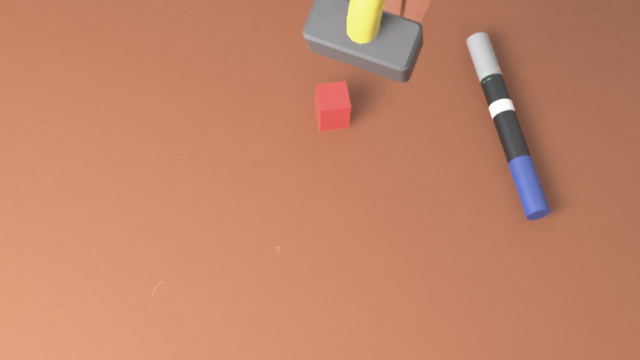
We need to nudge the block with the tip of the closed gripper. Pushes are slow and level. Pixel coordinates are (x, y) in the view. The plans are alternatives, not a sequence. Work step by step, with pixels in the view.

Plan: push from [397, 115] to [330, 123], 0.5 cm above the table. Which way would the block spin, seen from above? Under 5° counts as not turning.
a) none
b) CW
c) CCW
Center of mass: [332, 106]
Looking along the push, its line passes 0.8 cm left of the center of mass.
Pushing on the left turns it clockwise.
Answer: b

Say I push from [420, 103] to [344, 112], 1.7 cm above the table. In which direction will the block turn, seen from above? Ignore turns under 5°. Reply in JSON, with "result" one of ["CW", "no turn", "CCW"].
Center of mass: [332, 106]
Looking along the push, its line passes 0.7 cm left of the center of mass.
Pushing on the left turns it clockwise.
Answer: {"result": "CW"}

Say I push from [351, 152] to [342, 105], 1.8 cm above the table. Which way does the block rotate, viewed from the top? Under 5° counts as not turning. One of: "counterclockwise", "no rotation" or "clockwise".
Center of mass: [332, 106]
Looking along the push, its line passes 0.6 cm right of the center of mass.
Pushing on the right turns it counterclockwise.
Answer: counterclockwise

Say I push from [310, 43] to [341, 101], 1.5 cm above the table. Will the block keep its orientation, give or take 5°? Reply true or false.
Center of mass: [332, 106]
Looking along the push, its line passes 0.7 cm left of the center of mass.
Pushing on the left turns it clockwise.
Answer: false

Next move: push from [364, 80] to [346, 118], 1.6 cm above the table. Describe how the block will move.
Center of mass: [332, 106]
Looking along the push, its line passes 1.2 cm left of the center of mass.
Pushing on the left turns it clockwise.
Answer: It slides, and turns clockwise by about 25° (seen from above).

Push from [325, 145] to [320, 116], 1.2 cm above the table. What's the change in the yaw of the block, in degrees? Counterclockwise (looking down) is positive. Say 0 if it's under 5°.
Center of mass: [332, 106]
Looking along the push, its line passes 0.9 cm left of the center of mass.
Pushing on the left turns it clockwise.
Answer: -29
